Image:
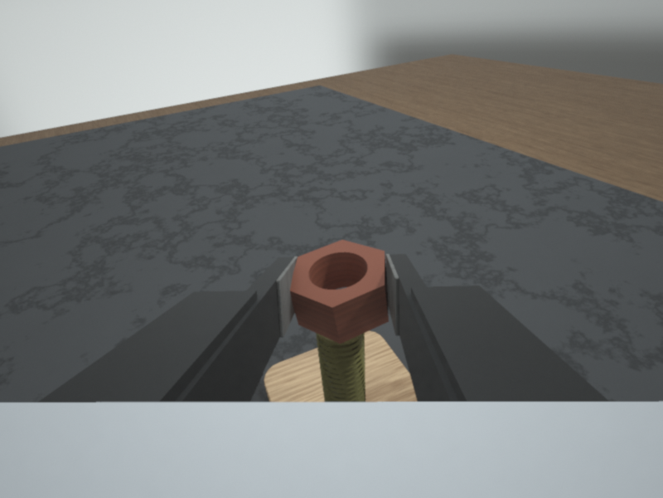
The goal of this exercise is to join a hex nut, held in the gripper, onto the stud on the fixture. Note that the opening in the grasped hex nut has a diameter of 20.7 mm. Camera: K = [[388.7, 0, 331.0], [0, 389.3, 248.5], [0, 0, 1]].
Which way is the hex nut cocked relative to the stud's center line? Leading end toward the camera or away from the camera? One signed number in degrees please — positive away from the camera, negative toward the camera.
0
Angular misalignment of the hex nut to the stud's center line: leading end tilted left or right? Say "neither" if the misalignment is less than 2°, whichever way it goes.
Right
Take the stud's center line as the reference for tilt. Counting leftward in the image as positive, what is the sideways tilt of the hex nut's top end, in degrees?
6°
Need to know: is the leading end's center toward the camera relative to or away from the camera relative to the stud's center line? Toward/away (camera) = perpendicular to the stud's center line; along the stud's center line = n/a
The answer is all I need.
Toward
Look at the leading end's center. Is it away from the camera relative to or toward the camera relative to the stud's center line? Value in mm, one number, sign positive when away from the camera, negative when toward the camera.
-4.1
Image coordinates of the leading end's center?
(344, 305)
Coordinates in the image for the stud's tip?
(339, 324)
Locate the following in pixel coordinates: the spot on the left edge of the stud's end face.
(317, 326)
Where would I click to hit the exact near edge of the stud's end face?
(340, 341)
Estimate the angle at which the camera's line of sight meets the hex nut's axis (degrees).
47
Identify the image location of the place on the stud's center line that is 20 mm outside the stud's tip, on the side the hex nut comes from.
(336, 286)
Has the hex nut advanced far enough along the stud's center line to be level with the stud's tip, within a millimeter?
No
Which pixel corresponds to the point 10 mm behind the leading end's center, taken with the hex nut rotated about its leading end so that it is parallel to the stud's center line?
(343, 284)
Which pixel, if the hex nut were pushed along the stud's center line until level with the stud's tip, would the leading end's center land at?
(346, 331)
